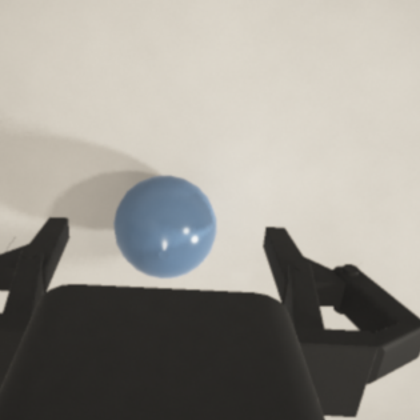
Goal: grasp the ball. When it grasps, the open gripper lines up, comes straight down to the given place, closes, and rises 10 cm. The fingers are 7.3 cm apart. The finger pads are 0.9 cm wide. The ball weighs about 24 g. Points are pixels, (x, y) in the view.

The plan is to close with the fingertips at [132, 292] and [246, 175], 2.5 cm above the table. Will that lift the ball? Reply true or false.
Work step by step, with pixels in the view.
Way in: clear.
The fingers overlap it by 1.7 cm from their tips.
Width at the pads: 3.9 cm
Once gripped, the pads press on it about 15° from head-on.
Weight: about 24 g
Center of mass: [165, 226], 0.8 cm horizontally from the middle of where it's gripped
The pads can hold that.
Answer: true
